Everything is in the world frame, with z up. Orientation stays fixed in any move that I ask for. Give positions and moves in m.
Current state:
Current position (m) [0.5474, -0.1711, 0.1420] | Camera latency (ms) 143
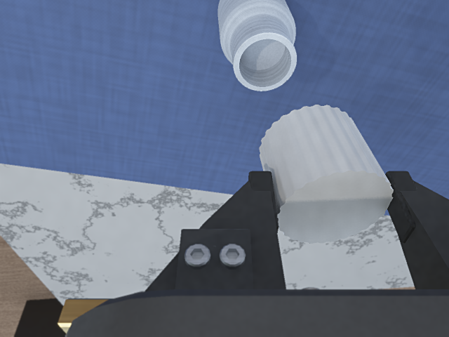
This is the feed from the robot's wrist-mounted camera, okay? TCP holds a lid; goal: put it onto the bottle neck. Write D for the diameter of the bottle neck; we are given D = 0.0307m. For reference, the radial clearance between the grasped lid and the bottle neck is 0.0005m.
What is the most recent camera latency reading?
143 ms
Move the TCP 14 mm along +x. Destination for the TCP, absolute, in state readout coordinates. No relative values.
[0.5614, -0.1711, 0.1420]
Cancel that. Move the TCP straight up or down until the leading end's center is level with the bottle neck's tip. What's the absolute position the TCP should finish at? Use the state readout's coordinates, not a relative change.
[0.5474, -0.1711, 0.0836]
